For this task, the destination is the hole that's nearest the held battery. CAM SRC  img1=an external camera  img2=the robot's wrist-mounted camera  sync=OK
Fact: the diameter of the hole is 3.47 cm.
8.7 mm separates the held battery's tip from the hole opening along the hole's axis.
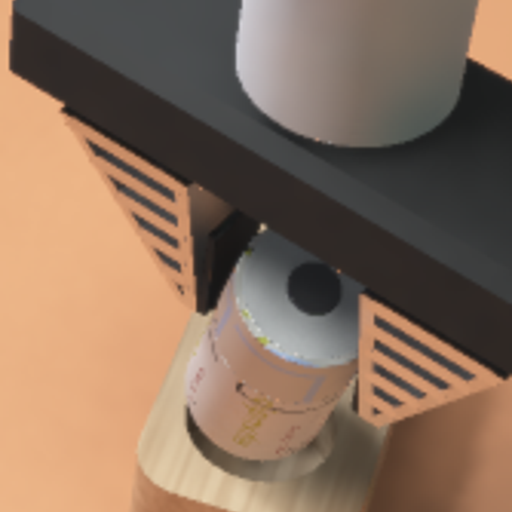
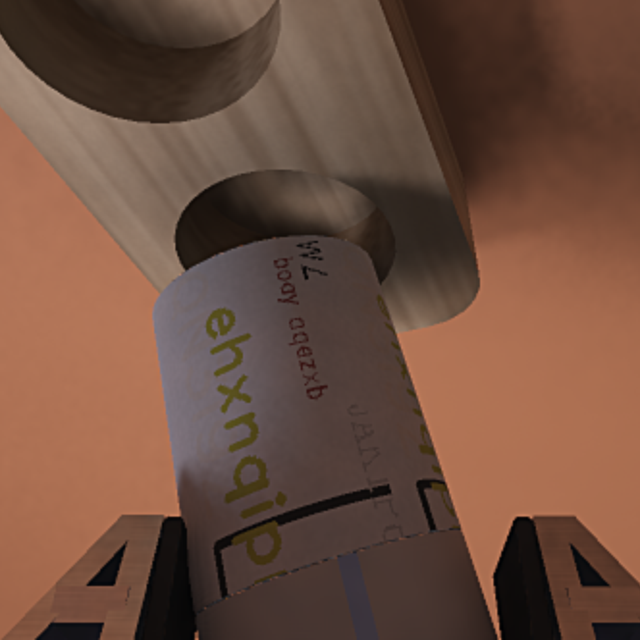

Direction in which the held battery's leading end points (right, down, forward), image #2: [-0.27, -0.80, 0.53]
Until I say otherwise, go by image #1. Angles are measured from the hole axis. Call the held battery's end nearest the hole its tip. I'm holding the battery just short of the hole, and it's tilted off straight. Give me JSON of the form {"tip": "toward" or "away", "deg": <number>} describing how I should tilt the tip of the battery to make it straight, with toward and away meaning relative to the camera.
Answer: {"tip": "toward", "deg": 19.6}
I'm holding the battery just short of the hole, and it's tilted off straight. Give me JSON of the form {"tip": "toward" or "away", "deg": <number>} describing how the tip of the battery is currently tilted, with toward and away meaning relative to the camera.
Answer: {"tip": "away", "deg": 19.6}
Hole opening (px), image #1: [260, 421]
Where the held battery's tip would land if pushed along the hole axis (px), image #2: [270, 250]
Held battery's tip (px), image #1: [257, 390]
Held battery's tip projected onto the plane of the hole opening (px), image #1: [252, 415]
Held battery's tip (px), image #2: [265, 293]
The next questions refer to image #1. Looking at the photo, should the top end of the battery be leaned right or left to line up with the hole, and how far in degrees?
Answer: Left, 7.7°
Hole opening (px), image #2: [285, 251]
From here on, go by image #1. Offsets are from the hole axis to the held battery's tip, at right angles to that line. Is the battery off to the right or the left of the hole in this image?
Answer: The left
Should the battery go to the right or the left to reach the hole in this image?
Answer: The right
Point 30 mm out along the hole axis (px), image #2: [270, 427]
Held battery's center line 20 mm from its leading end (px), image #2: [297, 425]
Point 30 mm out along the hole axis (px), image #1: [275, 332]
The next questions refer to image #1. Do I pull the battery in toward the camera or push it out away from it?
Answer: Pull it in toward the camera, 1.3 mm.
